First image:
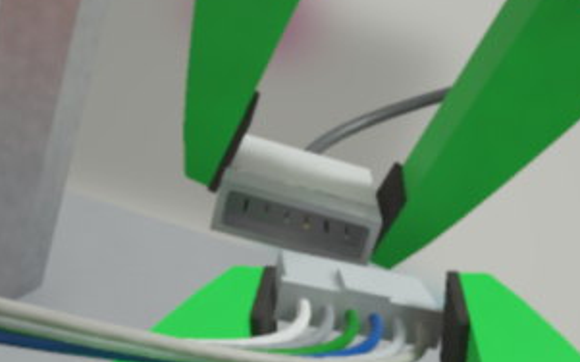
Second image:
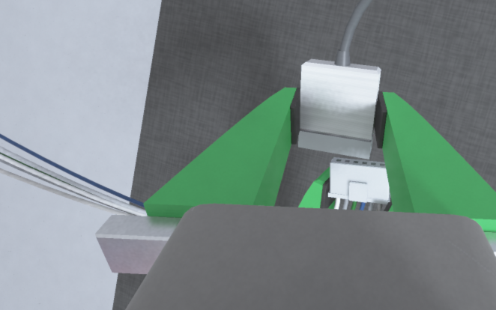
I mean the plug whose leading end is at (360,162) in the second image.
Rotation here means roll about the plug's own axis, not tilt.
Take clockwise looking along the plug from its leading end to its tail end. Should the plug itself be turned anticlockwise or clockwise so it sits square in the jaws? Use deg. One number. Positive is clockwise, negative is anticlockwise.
14
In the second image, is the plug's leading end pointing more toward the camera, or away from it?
Toward
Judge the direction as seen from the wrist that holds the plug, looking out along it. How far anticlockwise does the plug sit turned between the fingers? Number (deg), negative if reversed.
-14
